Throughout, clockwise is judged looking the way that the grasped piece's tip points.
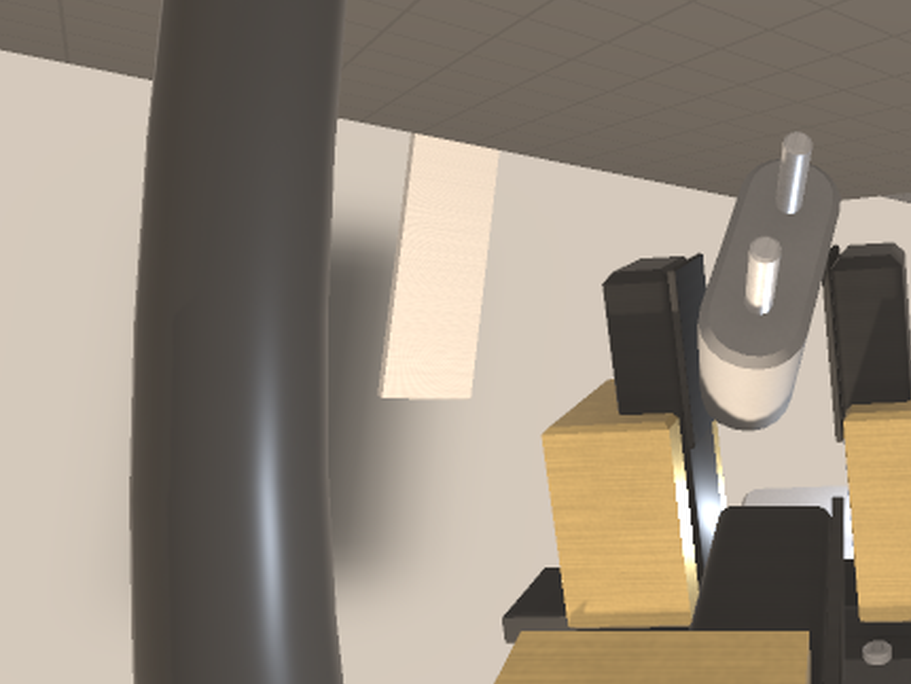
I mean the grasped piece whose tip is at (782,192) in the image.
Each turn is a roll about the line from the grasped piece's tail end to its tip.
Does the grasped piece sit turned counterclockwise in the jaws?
Yes
